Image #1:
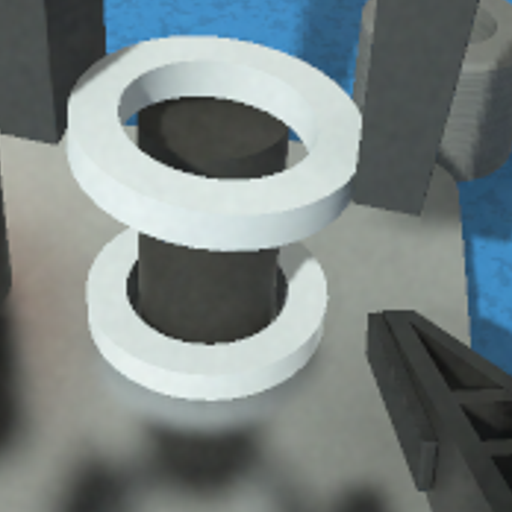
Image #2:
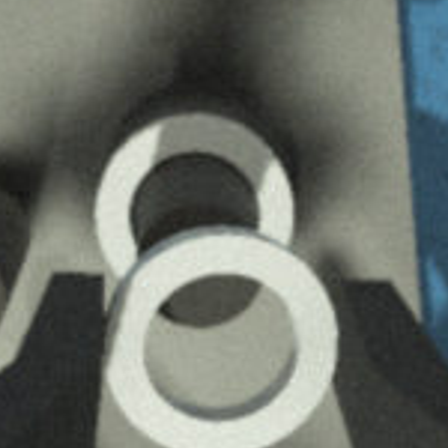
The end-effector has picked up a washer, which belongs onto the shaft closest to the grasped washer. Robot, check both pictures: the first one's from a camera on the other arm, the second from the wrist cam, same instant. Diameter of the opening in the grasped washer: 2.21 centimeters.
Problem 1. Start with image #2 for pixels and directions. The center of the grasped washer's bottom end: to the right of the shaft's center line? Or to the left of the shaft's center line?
right

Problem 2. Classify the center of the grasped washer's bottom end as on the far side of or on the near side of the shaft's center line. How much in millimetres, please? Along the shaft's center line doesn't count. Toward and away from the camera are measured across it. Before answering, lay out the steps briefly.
Image #2: leading end at (216, 336), shaft at (200, 267)
Image #1: leading end at (213, 152), shaft at (213, 112)
Let g be the gap along the axis, d the offset away from image #2's camera, and s the offset to the right in image #2
s ≈ 1.2 mm
In image #2 it looks 10.1 mm out along the axis: 0.29 g + 0.96 d - 0.01 s = 10.1
In image #1 it looks -4.5 mm out along the axis: 0.82 g - 0.56 d - 0.06 s = -4.5
Solving: g = 1.5 mm, d = 10.1 mm
Final answer: far side, 10.1 mm
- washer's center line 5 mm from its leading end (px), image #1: (218, 117)
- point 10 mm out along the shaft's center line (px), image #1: (216, 41)
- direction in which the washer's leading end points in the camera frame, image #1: [-0.13, 0.80, 0.59]
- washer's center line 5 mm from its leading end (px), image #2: (221, 348)
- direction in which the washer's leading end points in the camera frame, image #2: [-0.10, -0.24, 0.97]
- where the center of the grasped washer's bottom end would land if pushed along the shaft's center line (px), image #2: (216, 332)
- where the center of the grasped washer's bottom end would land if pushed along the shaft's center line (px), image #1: (212, 163)

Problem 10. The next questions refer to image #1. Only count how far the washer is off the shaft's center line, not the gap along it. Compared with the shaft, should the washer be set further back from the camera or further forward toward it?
Further back

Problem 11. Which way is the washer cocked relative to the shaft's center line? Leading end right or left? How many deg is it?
left, 5°

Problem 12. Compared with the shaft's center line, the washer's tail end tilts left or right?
right
